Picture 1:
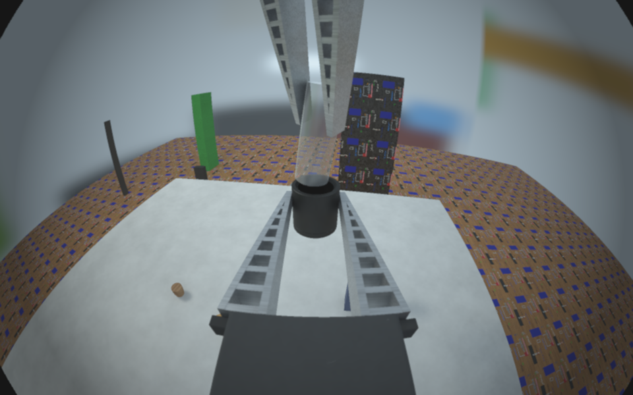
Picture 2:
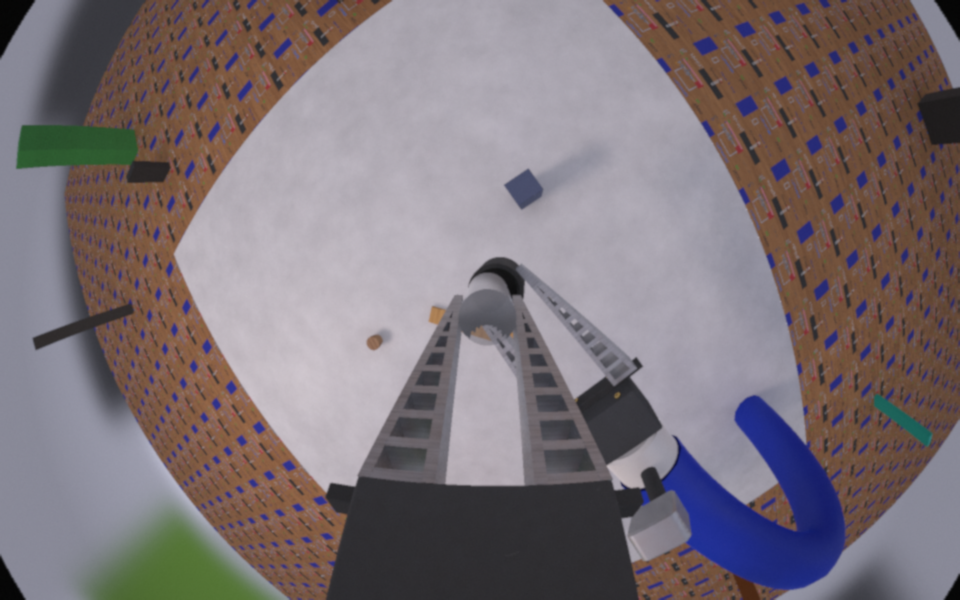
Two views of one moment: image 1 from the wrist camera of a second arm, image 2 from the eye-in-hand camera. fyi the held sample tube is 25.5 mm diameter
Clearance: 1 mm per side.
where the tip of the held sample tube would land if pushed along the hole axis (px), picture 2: [488, 291]
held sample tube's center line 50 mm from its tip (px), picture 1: [321, 114]
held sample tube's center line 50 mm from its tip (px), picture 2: [487, 308]
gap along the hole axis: 2.7 mm
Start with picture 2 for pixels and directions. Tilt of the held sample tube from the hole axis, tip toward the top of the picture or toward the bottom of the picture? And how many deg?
down, 4 degrees
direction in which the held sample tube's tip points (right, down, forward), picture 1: [-0.15, 0.82, 0.55]
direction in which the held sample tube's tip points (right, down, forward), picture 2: [0.01, -0.20, 0.98]
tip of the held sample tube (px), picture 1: [311, 179]
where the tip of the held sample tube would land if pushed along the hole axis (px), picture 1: [311, 182]
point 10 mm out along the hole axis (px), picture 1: [316, 172]
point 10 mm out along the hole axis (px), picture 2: [494, 295]
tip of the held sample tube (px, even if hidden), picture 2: [487, 292]
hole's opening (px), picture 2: [495, 291]
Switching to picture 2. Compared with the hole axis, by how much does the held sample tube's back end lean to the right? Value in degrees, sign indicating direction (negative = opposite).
7
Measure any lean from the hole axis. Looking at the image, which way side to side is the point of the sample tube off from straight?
Left
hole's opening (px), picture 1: [315, 184]
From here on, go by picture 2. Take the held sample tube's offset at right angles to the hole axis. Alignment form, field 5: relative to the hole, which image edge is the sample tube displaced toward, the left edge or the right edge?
Left edge
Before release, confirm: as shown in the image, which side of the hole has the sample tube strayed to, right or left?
Left
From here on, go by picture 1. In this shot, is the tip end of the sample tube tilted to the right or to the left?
It's tilted to the left.
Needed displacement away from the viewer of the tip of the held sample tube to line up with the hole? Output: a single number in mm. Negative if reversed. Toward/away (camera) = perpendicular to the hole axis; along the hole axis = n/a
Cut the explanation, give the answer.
-3.5
